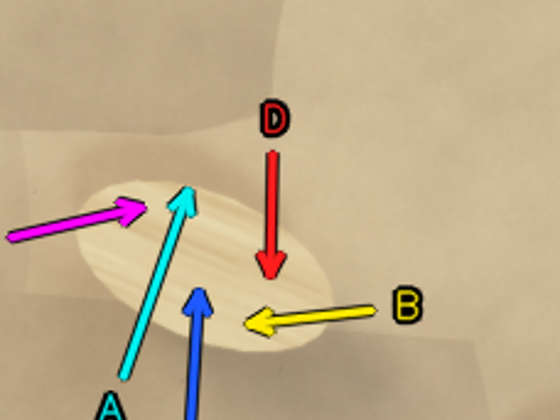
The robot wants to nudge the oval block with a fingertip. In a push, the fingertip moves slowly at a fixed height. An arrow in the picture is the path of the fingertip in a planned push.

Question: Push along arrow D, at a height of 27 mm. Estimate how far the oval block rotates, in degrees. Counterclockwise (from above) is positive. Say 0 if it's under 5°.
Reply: -38
